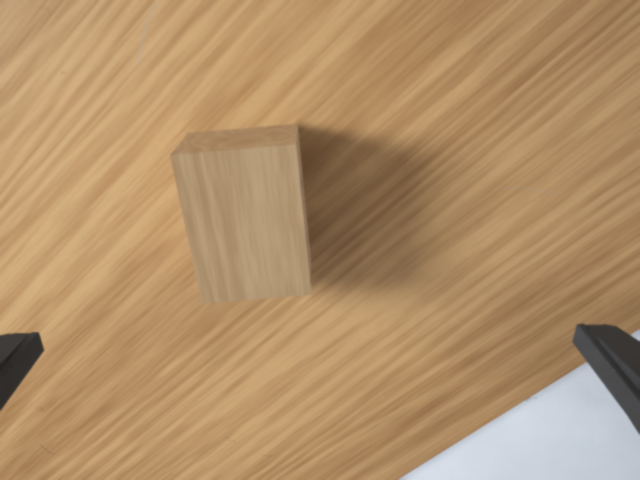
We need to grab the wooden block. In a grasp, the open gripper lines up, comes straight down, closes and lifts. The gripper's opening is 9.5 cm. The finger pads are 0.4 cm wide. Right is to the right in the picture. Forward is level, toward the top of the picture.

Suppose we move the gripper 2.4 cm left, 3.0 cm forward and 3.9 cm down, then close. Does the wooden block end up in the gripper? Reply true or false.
false
